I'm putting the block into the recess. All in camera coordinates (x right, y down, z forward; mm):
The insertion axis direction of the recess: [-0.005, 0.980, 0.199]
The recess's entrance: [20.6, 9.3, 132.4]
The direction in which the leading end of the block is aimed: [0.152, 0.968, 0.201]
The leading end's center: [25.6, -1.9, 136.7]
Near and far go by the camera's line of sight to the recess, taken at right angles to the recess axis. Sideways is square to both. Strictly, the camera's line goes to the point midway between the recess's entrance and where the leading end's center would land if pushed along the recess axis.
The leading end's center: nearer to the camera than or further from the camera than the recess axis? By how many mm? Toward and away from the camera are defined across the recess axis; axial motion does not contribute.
Further, 7 mm
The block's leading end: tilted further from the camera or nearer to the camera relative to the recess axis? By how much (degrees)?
Further, 2°
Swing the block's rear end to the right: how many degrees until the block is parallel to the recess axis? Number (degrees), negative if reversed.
9
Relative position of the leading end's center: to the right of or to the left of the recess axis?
Right
